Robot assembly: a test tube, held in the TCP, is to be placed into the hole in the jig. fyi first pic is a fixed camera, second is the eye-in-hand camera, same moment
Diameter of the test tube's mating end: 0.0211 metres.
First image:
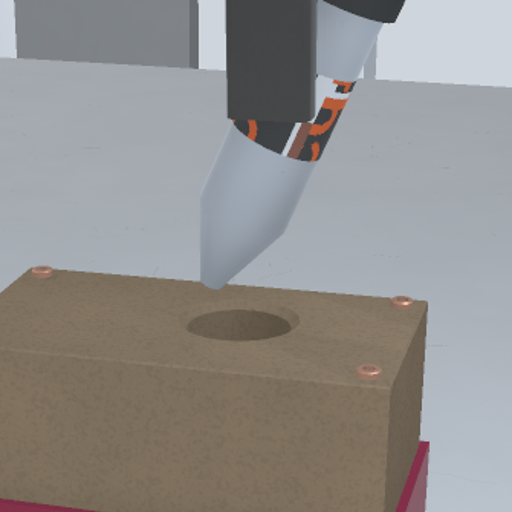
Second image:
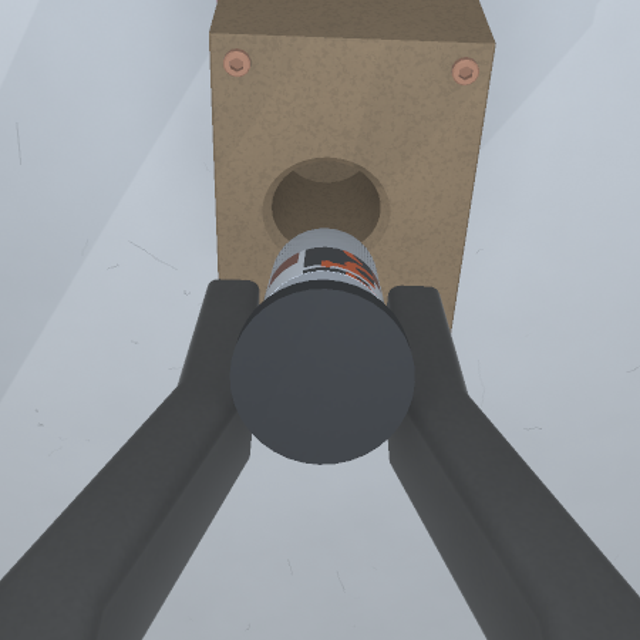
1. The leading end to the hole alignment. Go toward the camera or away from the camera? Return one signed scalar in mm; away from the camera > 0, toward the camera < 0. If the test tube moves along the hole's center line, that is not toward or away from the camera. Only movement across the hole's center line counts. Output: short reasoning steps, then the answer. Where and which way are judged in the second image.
The second image: leading end at (324, 260), hole at (326, 213)
The first image: leading end at (210, 283), hole at (238, 319)
Let g be the gap along the axis, d the offset away from the second image's camera, and s the offset to the right in the second image
s ≈ -0.3 mm
In the second image it looks 10.2 mm out along the axis: 0.54 g + 0.84 d = 10.2
In the first image it looks 8.3 mm out along the axis: 0.94 g + 0.07 d - 0.34 s = 8.3
Solving: g = 8.2 mm, d = 6.9 mm
Answer: -6.9

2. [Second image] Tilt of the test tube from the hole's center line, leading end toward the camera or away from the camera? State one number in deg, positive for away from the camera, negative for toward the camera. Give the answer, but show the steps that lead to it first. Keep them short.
Leading end at (324, 260)
50 mm back along its center line: (323, 324)
If it were straight, that would be at (324, 426)
The difference has a component of 86.2 px toward the camera
At about 4.37 px/mm, that's 86.2 / 4.37 = 19.7 mm
Its rear end leans asin(19.7 / 50) = 23° that way, so its leading end points away from the camera
Answer: 23
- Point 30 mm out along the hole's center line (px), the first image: (240, 193)
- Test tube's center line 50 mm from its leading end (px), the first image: (299, 87)
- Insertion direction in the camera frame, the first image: [0.02, 0.92, 0.40]
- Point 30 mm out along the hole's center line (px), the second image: (326, 296)
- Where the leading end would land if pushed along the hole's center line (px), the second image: (324, 239)
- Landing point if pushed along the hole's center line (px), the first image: (210, 316)

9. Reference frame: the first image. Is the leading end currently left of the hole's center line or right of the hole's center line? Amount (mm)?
Left, 6.7 mm
